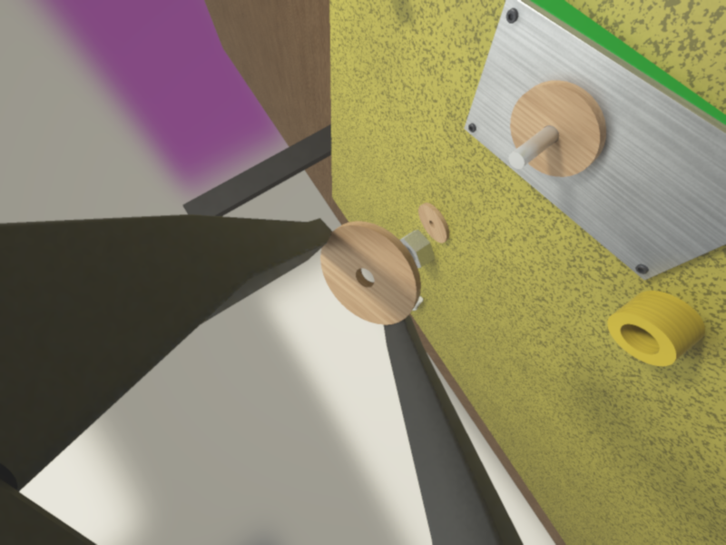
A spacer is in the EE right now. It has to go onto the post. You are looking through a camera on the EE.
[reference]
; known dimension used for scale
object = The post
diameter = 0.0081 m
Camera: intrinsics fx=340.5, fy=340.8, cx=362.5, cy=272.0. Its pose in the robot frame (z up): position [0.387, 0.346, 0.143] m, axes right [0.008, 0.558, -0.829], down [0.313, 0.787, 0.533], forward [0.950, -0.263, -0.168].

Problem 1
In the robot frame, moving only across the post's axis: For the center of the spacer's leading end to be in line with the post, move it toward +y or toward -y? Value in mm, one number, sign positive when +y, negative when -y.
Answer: 0.3
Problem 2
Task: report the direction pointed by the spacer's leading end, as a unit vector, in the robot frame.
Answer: [0.52, -0.25, -0.81]
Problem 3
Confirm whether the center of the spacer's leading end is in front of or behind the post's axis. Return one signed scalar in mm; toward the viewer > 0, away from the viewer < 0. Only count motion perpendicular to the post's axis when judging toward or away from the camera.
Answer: -0.7
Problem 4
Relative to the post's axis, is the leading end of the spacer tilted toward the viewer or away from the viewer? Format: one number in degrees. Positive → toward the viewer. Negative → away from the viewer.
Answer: -33
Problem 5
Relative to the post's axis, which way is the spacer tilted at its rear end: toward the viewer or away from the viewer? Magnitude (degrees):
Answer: toward, 33°
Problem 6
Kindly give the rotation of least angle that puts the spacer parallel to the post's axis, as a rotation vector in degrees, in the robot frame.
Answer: [11, 31, -3]
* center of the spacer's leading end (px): (370, 272)
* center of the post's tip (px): (516, 160)
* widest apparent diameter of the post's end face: 18 px
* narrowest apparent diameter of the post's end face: 14 px
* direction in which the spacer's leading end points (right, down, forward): [0.54, -0.47, 0.70]
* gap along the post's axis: 82.1 mm
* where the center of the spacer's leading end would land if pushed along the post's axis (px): (515, 161)
